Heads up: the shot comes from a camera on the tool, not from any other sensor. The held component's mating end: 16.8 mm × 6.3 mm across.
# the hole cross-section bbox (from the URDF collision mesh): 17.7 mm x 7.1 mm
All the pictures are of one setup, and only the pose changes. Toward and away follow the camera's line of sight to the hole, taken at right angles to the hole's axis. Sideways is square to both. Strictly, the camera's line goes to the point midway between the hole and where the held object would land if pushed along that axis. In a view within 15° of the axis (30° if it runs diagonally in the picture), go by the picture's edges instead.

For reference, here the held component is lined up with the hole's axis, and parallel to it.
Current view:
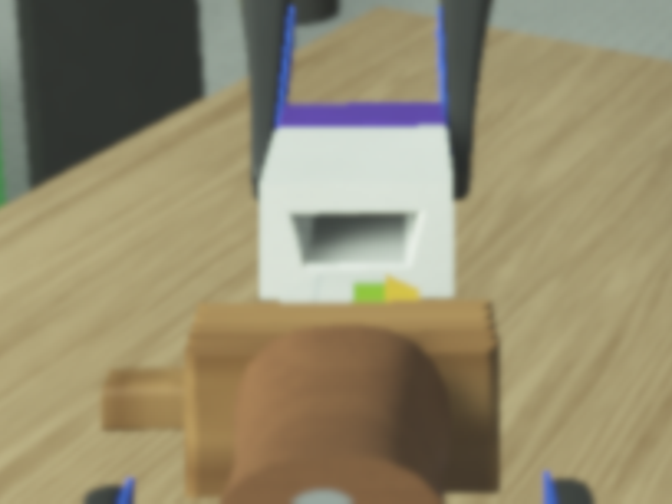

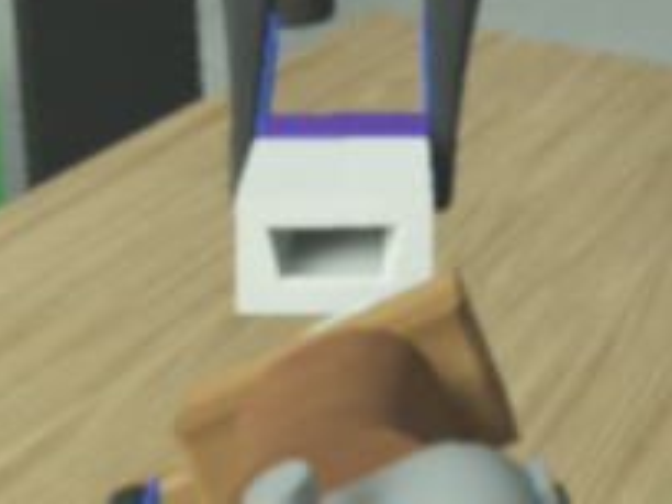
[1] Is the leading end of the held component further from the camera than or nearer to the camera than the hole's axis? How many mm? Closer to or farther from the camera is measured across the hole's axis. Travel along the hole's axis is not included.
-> 3.9 mm further

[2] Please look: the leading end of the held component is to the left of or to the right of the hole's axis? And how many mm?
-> 3.0 mm right

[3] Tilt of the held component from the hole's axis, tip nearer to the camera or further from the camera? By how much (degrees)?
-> 7° further

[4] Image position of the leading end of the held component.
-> (350, 321)

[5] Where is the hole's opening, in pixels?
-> (334, 254)

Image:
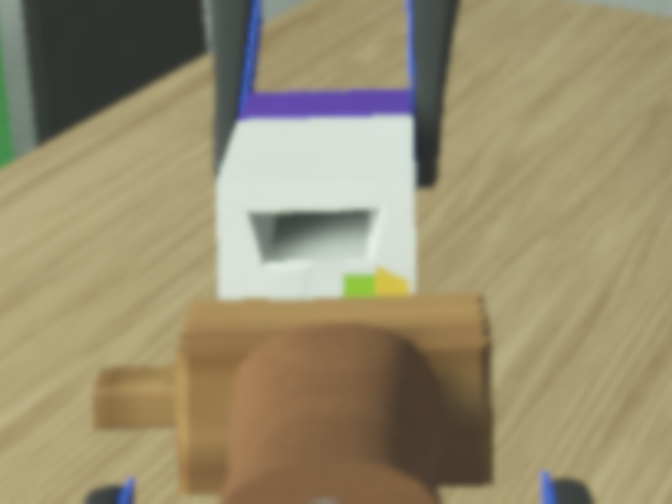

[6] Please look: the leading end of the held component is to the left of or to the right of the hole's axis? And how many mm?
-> 3.9 mm right

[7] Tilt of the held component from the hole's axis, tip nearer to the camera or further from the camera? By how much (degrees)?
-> 1° further

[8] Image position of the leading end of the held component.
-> (342, 271)

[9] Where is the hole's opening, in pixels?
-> (316, 238)

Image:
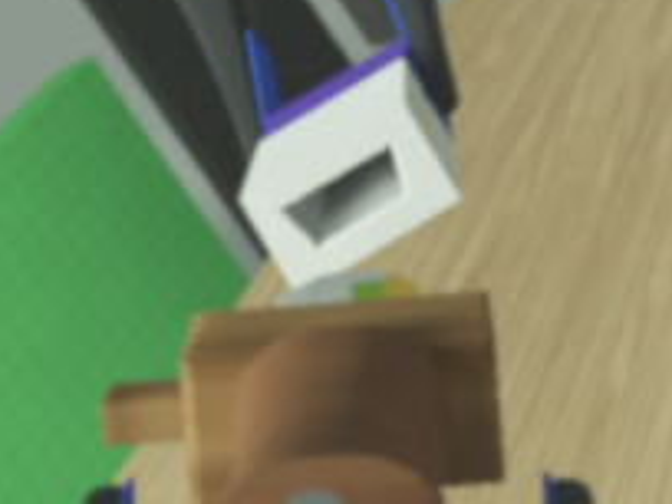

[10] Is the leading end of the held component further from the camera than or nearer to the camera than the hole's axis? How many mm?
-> 4.5 mm further

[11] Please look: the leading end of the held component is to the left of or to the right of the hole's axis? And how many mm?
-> 1.5 mm right

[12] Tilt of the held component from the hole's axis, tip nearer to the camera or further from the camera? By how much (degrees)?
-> 0°

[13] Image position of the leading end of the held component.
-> (353, 281)

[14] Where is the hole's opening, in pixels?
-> (350, 199)

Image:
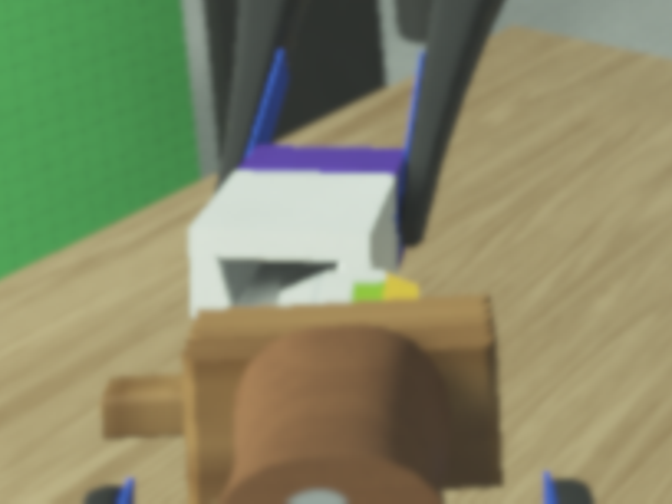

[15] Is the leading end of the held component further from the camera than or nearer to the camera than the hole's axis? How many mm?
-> 14.7 mm nearer

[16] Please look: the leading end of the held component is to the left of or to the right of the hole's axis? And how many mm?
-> 8.6 mm right

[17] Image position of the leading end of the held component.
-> (353, 281)

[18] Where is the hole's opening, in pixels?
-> (279, 286)

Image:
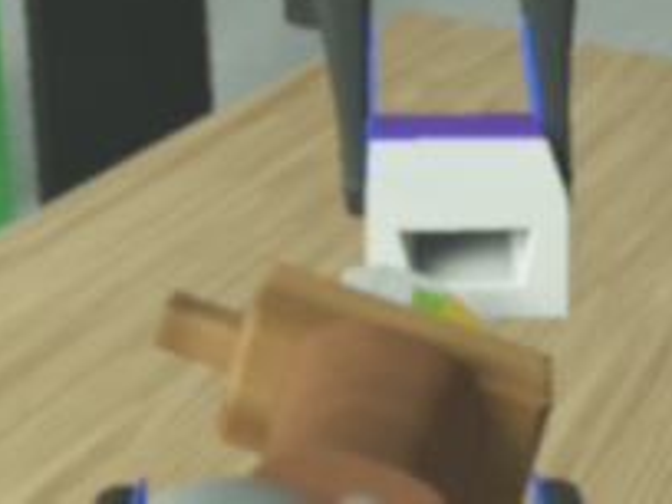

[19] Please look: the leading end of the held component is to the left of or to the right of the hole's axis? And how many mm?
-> 7.6 mm left

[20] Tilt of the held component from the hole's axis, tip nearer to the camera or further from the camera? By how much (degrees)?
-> 1° further

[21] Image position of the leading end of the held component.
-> (411, 282)

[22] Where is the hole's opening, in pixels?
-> (467, 258)
